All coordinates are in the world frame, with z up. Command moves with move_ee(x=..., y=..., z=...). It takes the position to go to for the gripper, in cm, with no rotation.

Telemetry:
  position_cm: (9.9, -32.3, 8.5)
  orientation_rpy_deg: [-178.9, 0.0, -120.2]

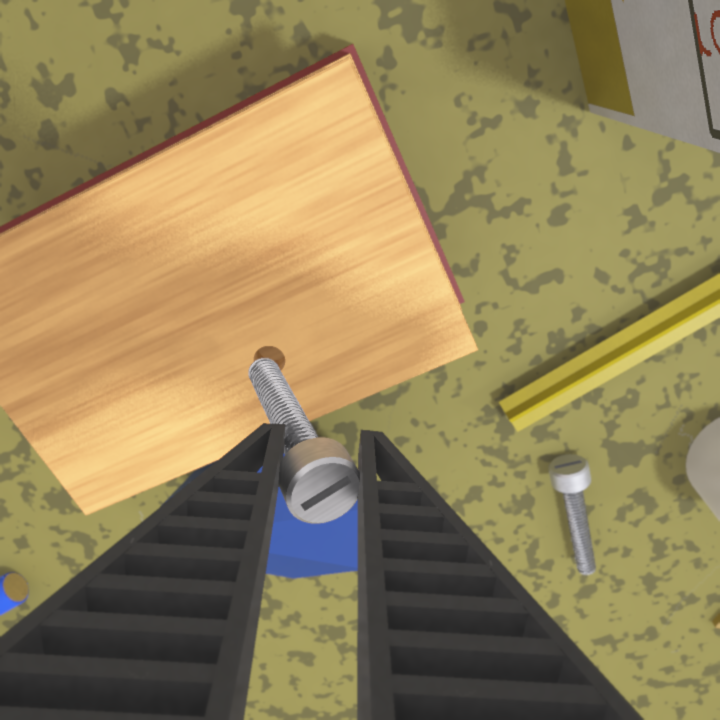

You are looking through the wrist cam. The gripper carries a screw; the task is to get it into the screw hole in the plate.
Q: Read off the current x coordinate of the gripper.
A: 9.9 cm

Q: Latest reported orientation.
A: [-178.9, 0.0, -120.2]
